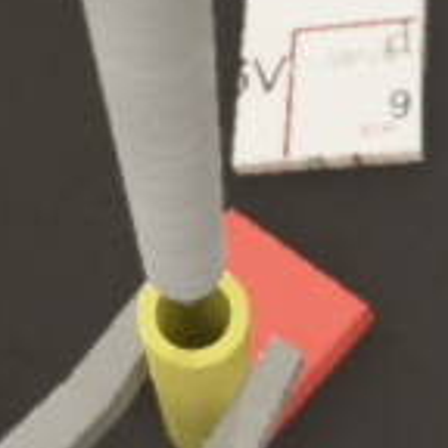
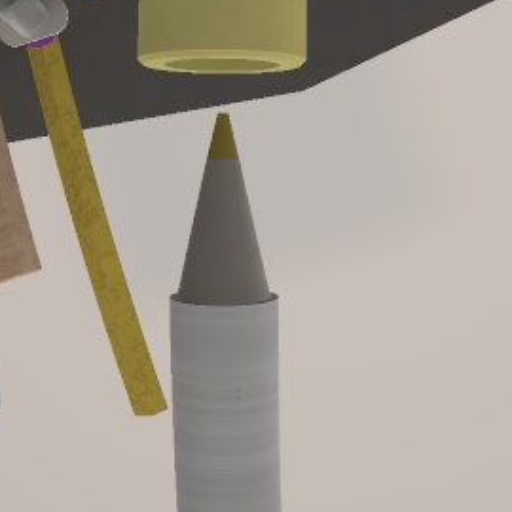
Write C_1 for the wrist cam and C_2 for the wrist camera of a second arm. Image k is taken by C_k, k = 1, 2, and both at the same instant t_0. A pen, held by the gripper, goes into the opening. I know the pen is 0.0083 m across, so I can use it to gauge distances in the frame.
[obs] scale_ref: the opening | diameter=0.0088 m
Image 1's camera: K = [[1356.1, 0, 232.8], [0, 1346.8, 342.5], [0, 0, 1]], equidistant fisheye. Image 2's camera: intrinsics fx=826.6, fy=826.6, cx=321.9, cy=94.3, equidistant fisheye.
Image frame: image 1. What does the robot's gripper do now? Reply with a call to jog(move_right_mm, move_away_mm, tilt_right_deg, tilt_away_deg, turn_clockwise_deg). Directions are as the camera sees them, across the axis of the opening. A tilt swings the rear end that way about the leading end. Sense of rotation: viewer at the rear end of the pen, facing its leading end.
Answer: jog(0.1, -0.1, 0, 0, 0)
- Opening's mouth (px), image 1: (192, 313)
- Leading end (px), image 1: (191, 303)
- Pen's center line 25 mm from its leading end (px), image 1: (179, 223)
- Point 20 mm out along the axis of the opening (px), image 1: (184, 255)
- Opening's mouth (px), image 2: (221, 65)
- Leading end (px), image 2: (223, 113)
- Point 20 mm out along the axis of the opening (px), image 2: (222, 328)
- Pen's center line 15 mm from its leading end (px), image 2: (224, 310)
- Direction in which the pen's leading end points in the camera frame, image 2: [0.00, -1.00, 0.08]
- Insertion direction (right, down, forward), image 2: [0.00, -1.00, 0.08]
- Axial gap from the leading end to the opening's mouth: 3.6 mm
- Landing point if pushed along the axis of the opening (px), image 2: (223, 65)
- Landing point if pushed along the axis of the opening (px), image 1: (192, 312)
